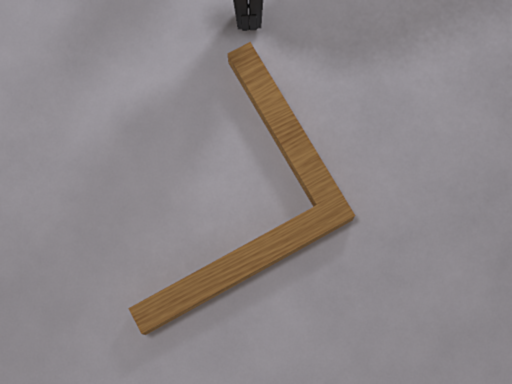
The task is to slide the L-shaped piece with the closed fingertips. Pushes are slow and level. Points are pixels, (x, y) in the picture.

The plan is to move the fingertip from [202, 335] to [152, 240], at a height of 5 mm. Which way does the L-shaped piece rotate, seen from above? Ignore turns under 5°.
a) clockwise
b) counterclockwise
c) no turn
a
